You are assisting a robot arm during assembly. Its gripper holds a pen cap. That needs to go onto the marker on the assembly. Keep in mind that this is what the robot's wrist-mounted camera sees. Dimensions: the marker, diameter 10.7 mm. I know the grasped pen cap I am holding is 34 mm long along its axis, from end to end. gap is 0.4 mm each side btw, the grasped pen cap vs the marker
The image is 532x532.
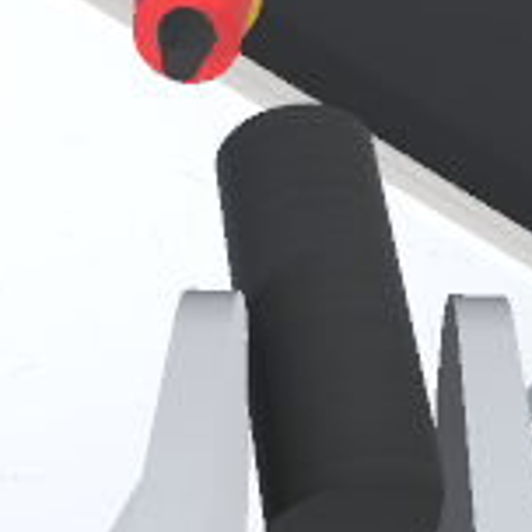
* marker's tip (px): (179, 65)
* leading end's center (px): (294, 156)
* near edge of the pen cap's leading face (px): (311, 100)
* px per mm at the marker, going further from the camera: 10.5
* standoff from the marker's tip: 6.9 mm
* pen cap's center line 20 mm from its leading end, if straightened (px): (283, 304)
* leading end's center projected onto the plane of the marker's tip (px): (297, 115)

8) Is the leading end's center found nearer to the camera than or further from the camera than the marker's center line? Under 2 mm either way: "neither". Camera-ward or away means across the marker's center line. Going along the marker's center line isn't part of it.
further

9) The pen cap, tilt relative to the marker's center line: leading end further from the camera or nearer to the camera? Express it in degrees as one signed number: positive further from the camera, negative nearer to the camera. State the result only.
-16

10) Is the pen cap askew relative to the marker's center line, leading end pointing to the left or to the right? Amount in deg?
left, 13 degrees
